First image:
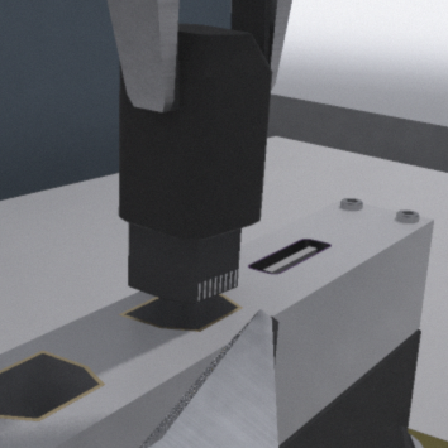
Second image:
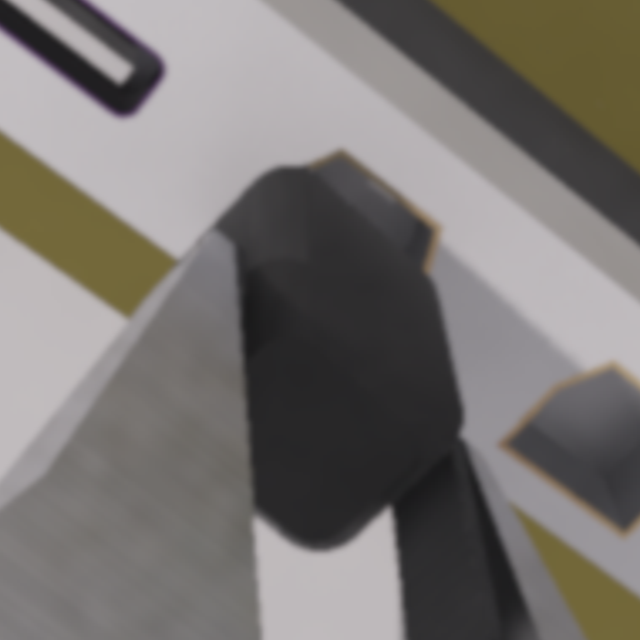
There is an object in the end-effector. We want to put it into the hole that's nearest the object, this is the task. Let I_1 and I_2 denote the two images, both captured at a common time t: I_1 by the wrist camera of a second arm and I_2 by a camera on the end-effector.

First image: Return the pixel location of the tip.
[188, 285]
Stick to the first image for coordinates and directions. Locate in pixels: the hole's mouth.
[187, 308]
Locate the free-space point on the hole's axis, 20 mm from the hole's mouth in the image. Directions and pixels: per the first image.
[187, 207]
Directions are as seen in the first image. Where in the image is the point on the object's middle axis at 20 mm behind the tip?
[192, 184]
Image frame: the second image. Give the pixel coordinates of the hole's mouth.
[344, 243]
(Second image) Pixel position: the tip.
[304, 250]
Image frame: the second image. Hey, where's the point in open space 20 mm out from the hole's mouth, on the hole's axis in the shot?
[351, 317]
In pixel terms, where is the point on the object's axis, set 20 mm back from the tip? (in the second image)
[303, 318]
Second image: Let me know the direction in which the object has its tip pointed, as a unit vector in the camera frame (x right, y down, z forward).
[0.00, -0.37, 0.93]
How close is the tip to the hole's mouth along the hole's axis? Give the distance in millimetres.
3 mm
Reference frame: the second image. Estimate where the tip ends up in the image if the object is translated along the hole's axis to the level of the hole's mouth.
[303, 240]
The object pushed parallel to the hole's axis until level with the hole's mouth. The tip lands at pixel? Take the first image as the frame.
[188, 299]
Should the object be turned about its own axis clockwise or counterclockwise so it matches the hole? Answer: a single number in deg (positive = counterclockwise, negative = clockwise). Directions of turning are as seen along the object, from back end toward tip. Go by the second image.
4
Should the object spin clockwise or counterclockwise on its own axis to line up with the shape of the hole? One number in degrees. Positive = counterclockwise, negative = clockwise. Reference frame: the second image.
4
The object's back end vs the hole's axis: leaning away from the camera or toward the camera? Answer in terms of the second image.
Toward
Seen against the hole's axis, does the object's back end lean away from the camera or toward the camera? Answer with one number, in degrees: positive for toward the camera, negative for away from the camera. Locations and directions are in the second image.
2
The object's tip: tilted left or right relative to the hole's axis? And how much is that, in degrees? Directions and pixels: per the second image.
Right, 1 degree
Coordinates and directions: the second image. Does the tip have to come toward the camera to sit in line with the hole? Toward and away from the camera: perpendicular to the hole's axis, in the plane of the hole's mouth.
No
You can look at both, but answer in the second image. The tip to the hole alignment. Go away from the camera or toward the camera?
Away
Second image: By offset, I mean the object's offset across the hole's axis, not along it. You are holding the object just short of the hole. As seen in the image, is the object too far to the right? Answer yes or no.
No
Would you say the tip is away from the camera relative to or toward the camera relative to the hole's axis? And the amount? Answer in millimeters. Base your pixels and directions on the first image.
Away, 4 mm
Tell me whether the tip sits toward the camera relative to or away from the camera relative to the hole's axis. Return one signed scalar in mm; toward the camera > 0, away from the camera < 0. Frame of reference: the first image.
-4
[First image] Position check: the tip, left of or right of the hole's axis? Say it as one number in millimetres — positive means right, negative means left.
0
